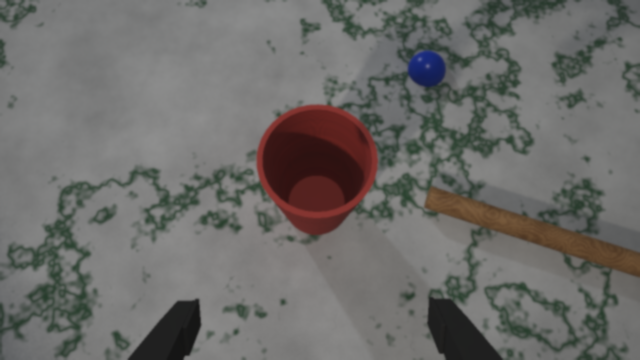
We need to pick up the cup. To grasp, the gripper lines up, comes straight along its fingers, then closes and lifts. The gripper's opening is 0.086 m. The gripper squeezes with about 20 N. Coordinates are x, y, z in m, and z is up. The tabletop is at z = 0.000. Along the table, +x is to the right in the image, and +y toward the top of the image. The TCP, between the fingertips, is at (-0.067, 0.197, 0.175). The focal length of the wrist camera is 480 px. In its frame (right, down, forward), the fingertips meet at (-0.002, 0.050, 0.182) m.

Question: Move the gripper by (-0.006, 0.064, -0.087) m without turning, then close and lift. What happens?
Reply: It slips out as the fingers close.
